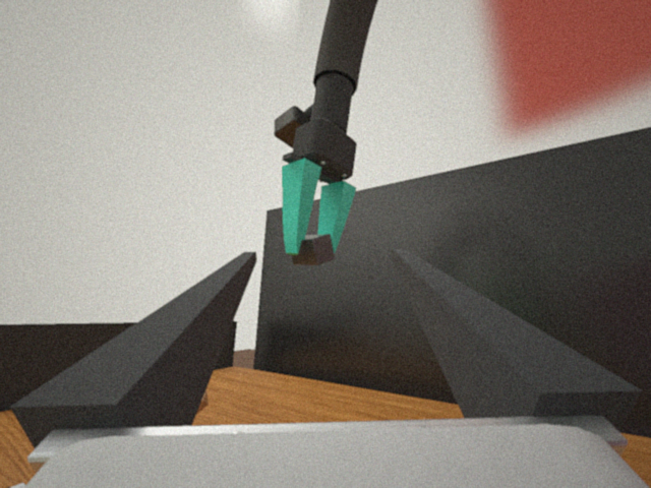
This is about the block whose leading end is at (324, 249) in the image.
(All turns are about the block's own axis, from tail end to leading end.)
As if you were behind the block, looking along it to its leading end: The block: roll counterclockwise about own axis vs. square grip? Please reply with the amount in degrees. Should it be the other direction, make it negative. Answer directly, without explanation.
-25
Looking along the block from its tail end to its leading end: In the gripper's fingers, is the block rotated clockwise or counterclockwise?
Clockwise
